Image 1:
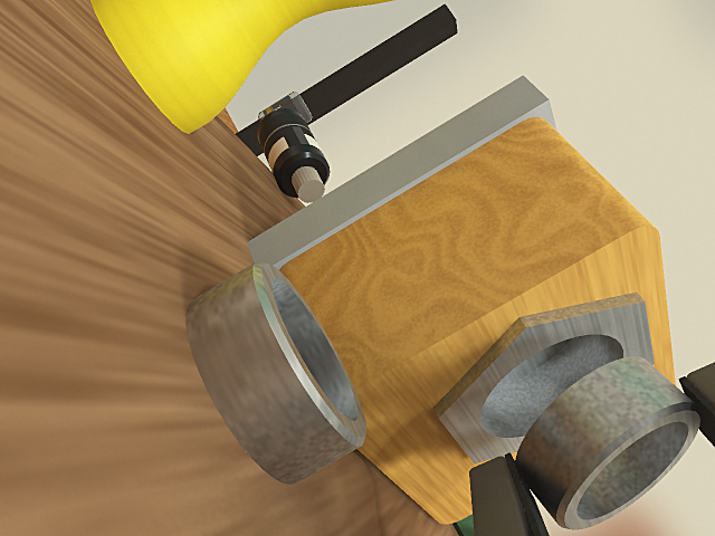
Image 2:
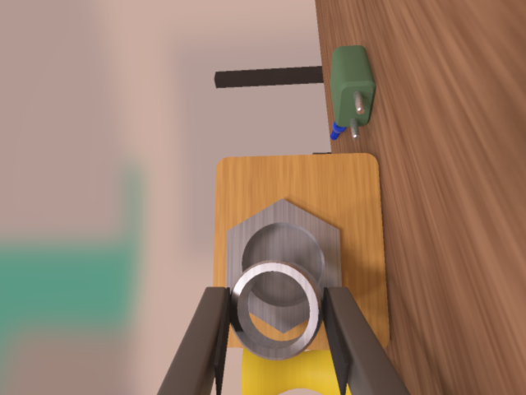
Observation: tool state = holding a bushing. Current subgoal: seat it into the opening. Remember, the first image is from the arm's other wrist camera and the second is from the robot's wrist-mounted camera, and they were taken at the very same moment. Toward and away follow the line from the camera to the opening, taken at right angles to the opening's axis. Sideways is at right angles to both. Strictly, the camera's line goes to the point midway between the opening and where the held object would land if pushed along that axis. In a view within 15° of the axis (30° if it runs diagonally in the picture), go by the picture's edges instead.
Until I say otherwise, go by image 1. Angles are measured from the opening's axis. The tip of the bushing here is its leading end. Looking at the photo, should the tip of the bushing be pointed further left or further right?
It should be pointed further right.

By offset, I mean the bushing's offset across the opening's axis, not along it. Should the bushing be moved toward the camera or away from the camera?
away from the camera

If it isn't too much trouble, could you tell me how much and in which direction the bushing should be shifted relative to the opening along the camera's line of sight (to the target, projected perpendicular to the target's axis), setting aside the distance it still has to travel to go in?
17.9 mm away from the camera
